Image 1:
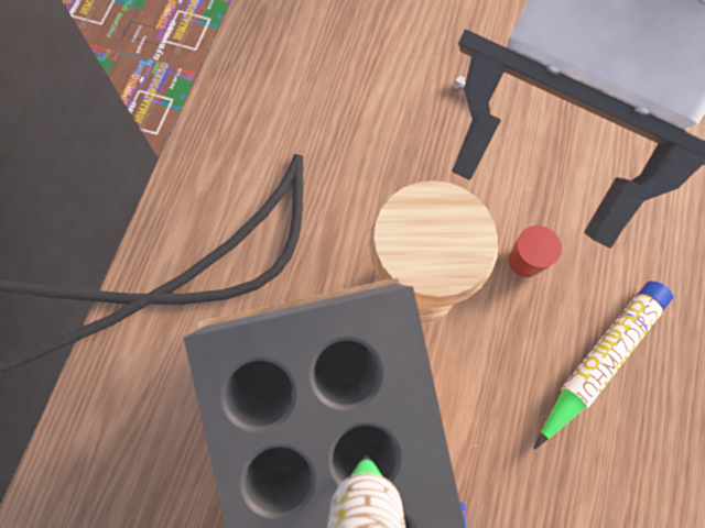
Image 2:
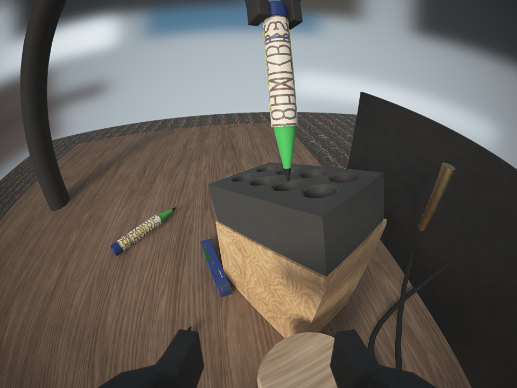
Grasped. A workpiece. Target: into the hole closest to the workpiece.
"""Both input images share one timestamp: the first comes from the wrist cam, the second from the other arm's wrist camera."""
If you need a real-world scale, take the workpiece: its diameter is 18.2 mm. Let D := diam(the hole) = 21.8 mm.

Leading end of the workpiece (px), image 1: (366, 458)
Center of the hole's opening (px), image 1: (365, 459)
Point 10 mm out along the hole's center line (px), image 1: (369, 469)
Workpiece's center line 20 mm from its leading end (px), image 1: (366, 481)
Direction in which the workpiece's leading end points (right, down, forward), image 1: [0.00, 0.00, 1.00]
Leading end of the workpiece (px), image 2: (288, 181)
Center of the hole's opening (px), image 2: (287, 184)
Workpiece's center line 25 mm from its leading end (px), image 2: (286, 146)
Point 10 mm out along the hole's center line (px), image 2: (285, 171)
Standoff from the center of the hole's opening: 3.0 mm
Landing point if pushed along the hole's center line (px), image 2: (288, 185)
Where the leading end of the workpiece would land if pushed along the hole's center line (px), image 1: (365, 456)
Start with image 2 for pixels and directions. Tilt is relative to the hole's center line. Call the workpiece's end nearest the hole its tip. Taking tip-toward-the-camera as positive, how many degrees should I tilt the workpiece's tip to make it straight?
-3 degrees
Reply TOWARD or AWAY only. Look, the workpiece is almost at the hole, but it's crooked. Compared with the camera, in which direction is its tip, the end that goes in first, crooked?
TOWARD
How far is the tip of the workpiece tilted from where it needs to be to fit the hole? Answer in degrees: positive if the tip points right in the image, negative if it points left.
-6°
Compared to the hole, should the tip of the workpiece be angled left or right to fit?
Right.
